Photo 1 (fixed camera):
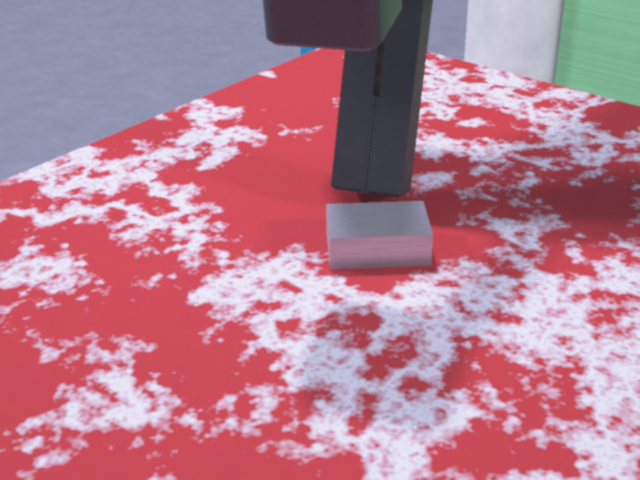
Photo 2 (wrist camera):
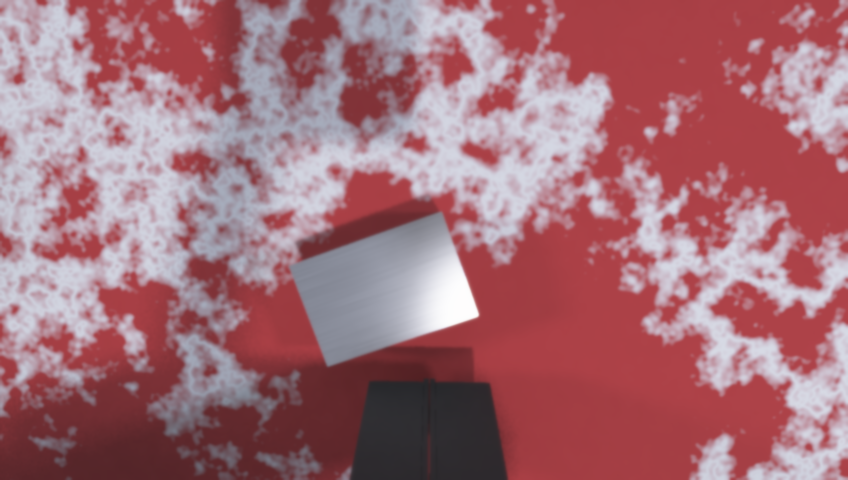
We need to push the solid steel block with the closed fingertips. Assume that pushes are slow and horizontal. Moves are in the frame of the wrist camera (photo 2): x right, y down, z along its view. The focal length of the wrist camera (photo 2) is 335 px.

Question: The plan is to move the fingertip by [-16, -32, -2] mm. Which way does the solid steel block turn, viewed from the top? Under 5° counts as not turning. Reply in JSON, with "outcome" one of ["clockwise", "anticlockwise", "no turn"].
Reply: {"outcome": "clockwise"}

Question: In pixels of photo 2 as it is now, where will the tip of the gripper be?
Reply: [365, 285]

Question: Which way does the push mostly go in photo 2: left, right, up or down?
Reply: up
